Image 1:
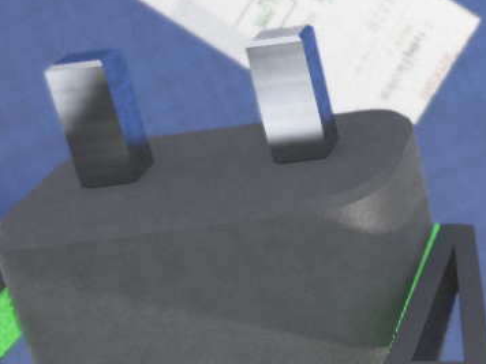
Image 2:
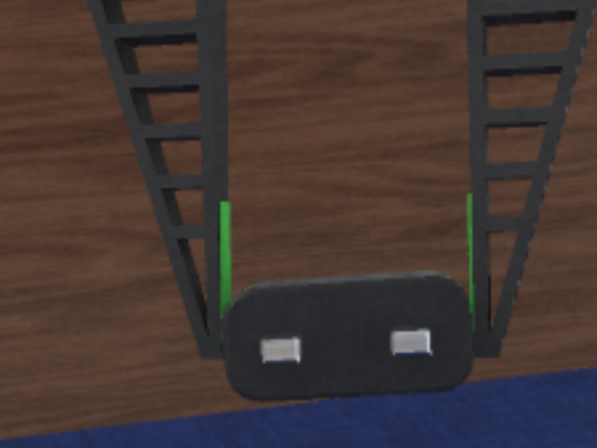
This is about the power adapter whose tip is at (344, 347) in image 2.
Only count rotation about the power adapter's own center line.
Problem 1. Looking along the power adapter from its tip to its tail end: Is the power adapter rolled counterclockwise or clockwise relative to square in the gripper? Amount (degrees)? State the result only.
3 degrees counterclockwise
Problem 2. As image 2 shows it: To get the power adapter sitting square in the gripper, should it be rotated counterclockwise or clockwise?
clockwise
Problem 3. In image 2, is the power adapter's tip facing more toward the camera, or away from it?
toward
